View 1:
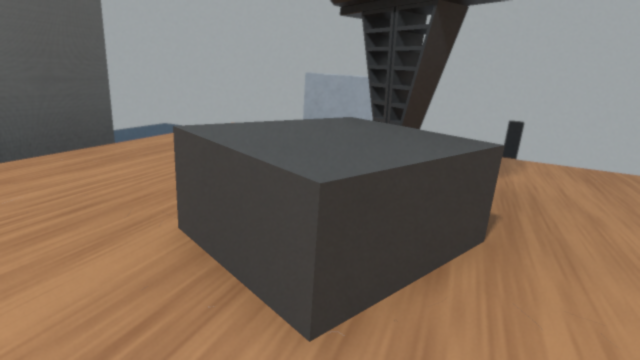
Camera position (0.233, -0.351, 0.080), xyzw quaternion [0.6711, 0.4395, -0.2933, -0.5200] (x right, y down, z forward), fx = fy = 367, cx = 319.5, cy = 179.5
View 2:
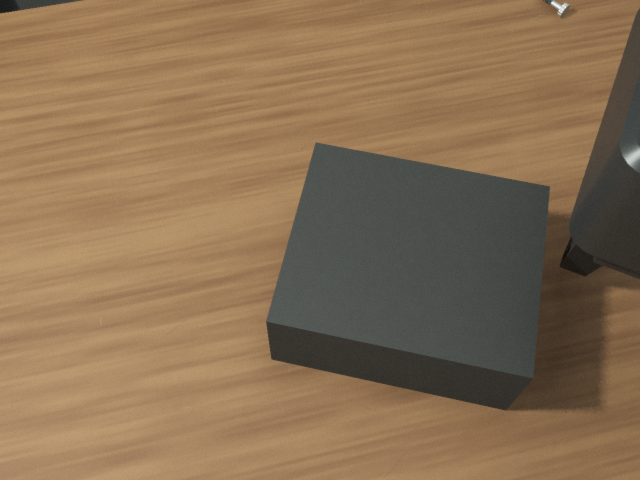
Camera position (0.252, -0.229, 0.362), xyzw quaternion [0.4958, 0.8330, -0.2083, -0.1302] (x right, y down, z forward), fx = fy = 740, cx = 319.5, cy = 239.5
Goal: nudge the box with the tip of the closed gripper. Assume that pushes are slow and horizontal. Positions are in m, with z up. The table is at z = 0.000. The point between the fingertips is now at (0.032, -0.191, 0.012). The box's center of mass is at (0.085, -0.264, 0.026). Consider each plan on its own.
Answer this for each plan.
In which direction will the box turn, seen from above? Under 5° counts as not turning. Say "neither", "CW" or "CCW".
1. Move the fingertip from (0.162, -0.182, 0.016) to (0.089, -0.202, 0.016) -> CCW
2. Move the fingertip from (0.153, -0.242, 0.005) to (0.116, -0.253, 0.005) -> neither
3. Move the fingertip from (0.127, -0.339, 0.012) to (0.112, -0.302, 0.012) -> neither
